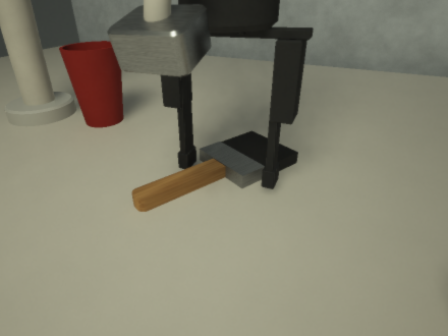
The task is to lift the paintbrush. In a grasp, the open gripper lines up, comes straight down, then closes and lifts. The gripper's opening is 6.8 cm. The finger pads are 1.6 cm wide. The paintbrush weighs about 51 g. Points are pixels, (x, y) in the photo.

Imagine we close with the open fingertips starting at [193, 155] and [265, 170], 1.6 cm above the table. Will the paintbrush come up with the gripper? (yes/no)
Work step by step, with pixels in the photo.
Way in: clear.
Between the pads: nothing. They close 0.3 cm short of it.
Answer: no
